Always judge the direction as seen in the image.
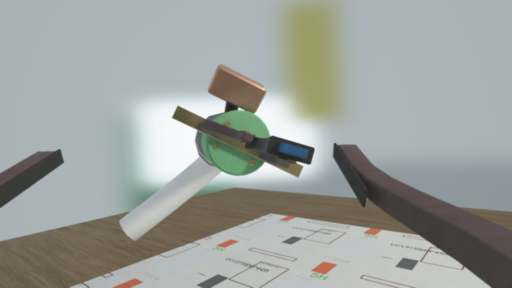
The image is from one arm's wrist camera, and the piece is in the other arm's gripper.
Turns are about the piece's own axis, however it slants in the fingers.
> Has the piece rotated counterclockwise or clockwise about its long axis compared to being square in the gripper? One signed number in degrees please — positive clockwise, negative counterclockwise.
-10
